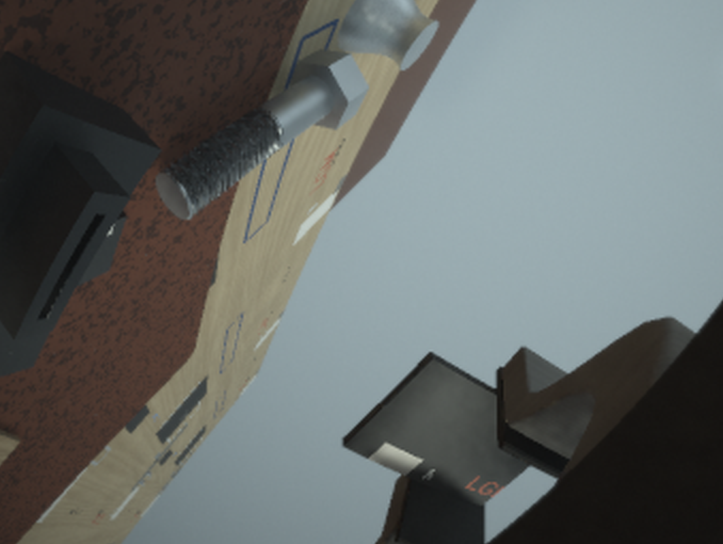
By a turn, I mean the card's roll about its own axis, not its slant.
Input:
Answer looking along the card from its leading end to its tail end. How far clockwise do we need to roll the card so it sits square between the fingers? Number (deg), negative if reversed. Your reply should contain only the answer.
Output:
1
